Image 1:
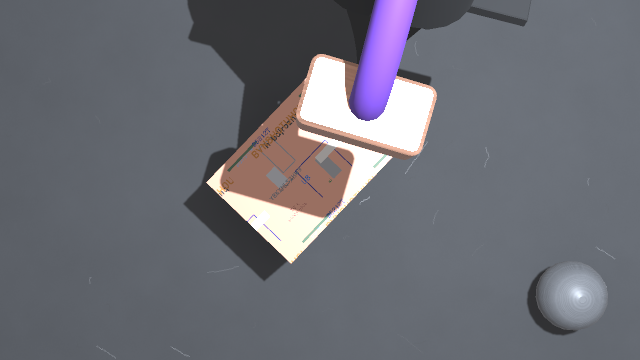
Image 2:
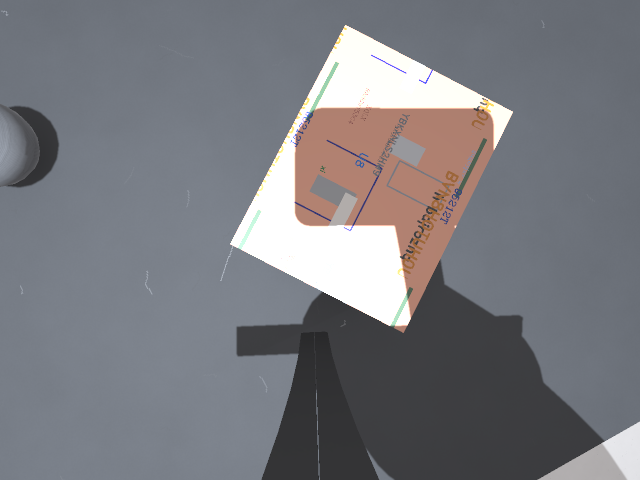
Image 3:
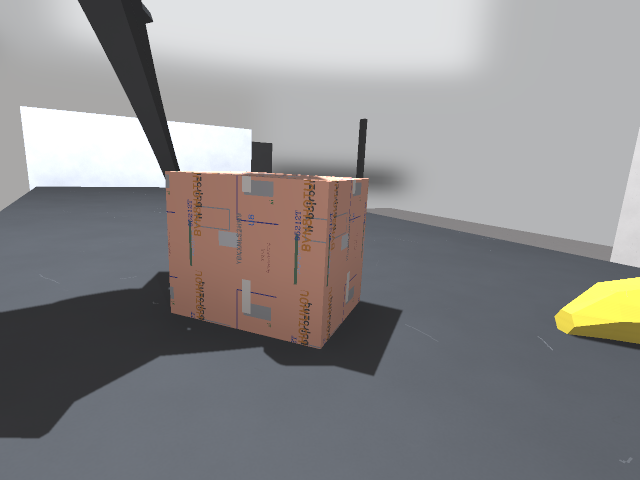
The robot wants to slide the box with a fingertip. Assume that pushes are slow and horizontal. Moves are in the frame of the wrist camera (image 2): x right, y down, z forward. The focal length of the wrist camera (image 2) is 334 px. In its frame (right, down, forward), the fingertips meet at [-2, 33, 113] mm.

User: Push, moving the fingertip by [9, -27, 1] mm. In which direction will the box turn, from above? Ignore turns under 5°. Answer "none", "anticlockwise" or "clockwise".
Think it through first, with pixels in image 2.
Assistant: The push goes from [314, 338] to [341, 259].
In image 2, it goes mostly up.
The center of mass is at [358, 195]. Projected to the push's height, it's at [369, 181].
The push's line passes through the center of mass.
Pushing up, through the center of mass, slides it with almost no turn.
Answer: none

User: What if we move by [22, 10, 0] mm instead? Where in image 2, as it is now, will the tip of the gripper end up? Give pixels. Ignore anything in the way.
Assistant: [378, 366]

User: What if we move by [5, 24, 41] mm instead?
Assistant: [326, 363]

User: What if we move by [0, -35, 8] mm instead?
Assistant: [314, 235]
